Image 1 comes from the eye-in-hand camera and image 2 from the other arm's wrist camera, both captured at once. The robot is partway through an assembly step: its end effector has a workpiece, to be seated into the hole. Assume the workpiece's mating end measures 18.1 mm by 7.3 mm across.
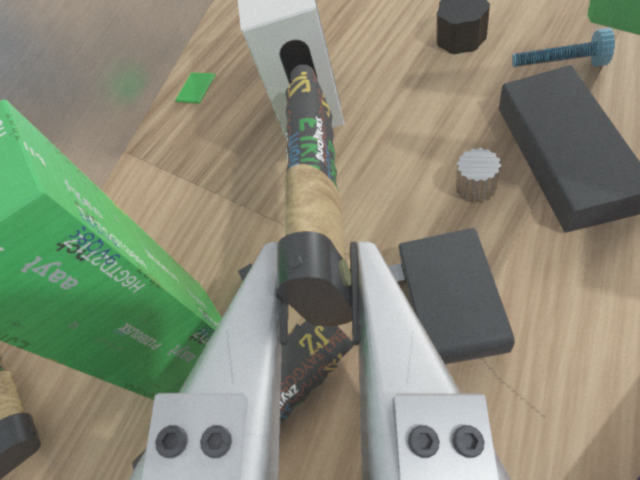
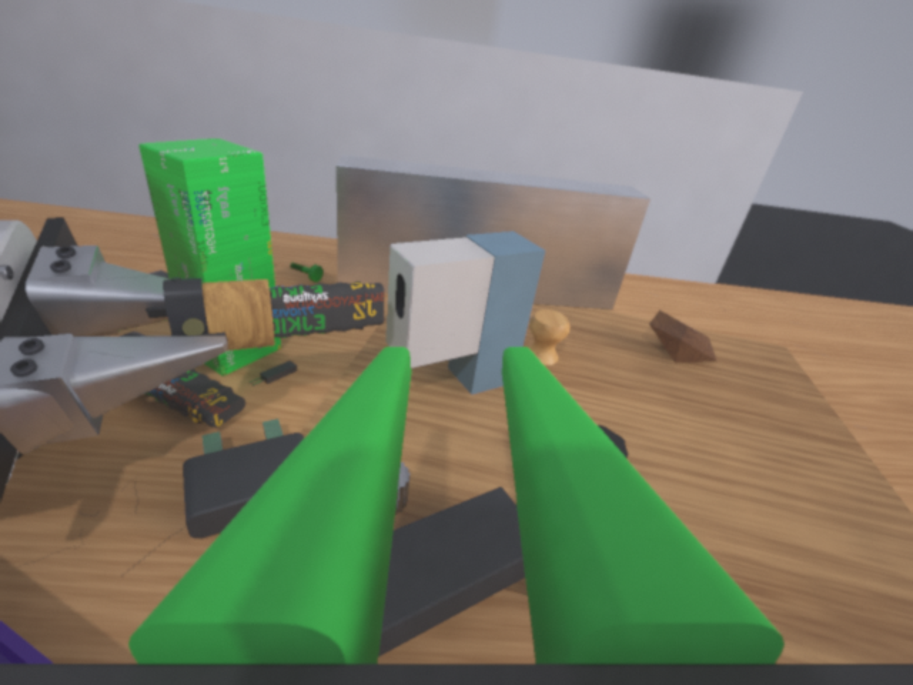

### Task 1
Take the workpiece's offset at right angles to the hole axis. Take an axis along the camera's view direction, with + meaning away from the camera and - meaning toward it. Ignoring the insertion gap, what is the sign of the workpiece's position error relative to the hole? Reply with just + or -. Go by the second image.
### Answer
-

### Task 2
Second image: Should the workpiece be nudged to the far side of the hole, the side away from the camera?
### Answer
Yes

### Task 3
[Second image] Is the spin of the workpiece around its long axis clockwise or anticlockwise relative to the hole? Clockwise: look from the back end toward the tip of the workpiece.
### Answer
Anticlockwise

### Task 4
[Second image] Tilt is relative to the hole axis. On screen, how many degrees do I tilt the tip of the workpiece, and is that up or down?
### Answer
3.6°, up

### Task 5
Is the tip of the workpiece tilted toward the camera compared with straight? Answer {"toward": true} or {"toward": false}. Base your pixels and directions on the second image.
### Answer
{"toward": true}

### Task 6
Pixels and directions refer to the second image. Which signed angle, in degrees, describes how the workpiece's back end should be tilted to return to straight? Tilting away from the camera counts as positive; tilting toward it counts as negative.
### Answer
-5.4°

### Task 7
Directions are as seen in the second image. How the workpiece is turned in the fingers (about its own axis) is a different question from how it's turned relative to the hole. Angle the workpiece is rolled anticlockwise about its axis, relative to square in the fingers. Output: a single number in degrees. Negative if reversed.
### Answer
19.3
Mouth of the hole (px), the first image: [299, 67]
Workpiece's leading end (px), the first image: [308, 86]
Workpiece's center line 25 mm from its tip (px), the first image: [311, 145]
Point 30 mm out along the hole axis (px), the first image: [312, 132]
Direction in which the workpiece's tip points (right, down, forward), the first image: [-0.05, -0.85, 0.52]
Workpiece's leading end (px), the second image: [382, 304]
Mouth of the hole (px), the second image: [400, 296]
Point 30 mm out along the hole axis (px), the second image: [329, 306]
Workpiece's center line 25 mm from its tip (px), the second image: [319, 309]
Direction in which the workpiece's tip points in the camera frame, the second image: [0.91, -0.11, 0.40]
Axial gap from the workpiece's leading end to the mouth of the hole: 9 mm
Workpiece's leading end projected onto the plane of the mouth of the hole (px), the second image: [401, 301]
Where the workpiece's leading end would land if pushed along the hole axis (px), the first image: [304, 69]
